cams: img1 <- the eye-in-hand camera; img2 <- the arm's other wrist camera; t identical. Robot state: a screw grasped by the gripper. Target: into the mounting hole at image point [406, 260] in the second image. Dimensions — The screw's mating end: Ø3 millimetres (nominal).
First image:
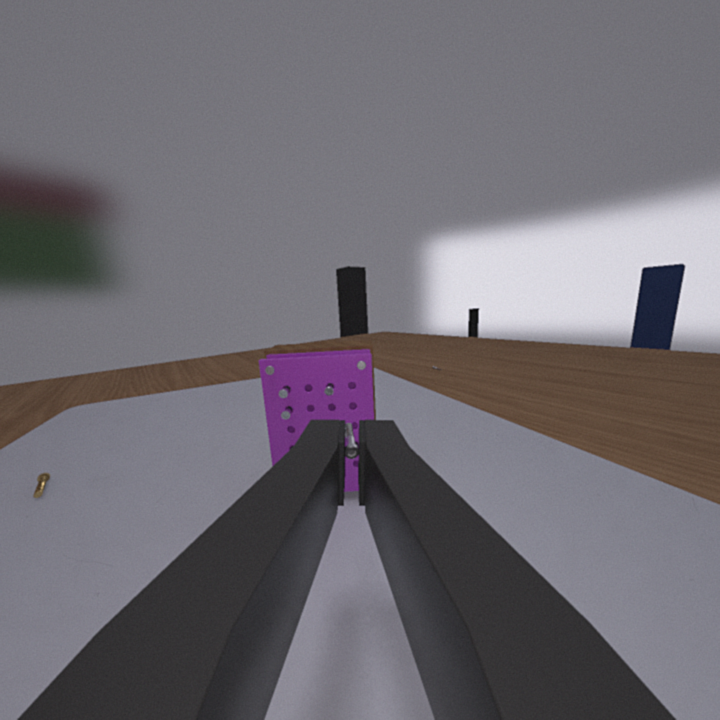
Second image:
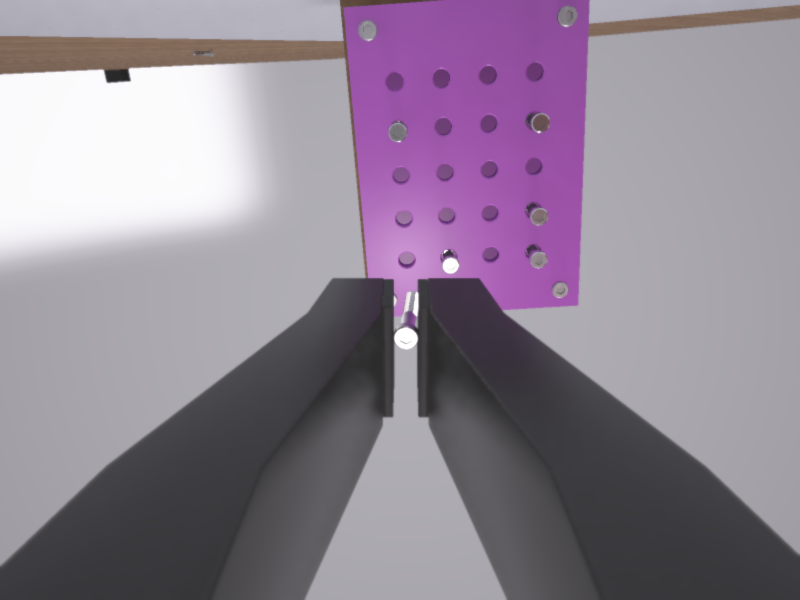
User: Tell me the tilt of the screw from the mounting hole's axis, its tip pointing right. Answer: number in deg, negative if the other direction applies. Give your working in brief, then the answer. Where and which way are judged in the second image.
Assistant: Tip at (412, 297)
20 mm back along its center line: (406, 336)
If it were straight, that would be at (413, 334)
The difference has a component of 7.4 px left
At about 5.39 px/mm, that's 7.4 / 5.39 = 1.4 mm
Its rear end leans asin(1.4 / 20) = 4° that way, so its tip points right
=> 4
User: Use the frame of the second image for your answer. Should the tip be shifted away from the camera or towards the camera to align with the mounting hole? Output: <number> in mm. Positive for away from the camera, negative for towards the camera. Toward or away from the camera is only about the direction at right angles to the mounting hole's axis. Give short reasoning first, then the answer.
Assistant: The second image: tip at (412, 297), mounting hole at (406, 260)
The first image: tip at (348, 426), mounting hole at (351, 385)
Let g be the gap along the axis, d the offset away from the second image's camera, and s the offset to the right in the second image
s ≈ 1.2 mm
In the second image it looks 7.9 mm out along the axis: 0.29 g + 0.96 d - 0.01 s = 7.9
In the first image it looks 16.0 mm out along the axis: 0.29 g - 0.96 d + 0.03 s = 16.0
Solving: g = 41.2 mm, d = -4.2 mm
=> 4.2
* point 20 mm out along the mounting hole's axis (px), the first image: (351, 398)
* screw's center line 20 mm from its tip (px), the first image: (351, 451)
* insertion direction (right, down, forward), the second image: [0.00, -0.36, 0.93]
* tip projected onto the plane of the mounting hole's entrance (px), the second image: (411, 245)
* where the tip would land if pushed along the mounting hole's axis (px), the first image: (349, 393)
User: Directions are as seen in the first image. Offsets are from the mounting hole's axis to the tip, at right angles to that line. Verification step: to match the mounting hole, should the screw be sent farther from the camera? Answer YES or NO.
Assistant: NO
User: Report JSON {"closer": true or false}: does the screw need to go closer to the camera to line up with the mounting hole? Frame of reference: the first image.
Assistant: {"closer": true}
